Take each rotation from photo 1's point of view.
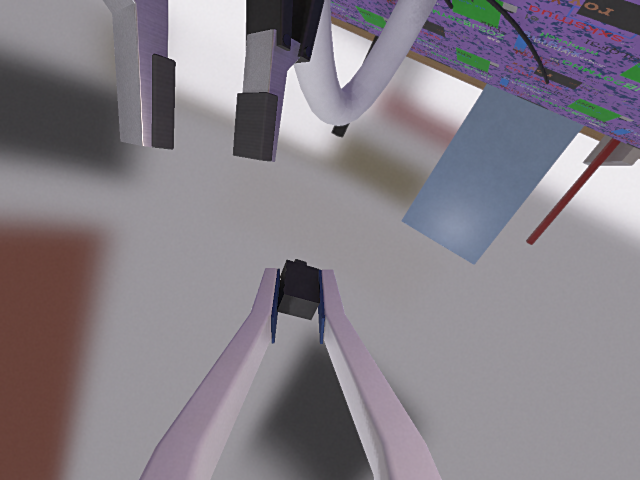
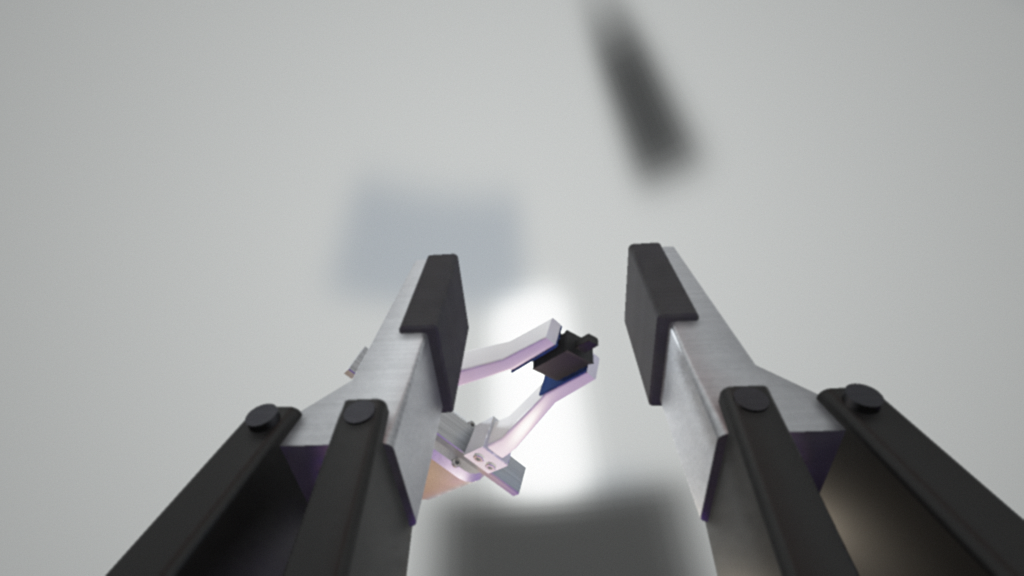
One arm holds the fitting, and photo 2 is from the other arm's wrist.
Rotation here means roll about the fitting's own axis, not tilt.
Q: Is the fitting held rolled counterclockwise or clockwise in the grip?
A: Clockwise

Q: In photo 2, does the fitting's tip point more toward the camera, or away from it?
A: Toward

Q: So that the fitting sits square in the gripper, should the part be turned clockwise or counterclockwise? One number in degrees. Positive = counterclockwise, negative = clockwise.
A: 18
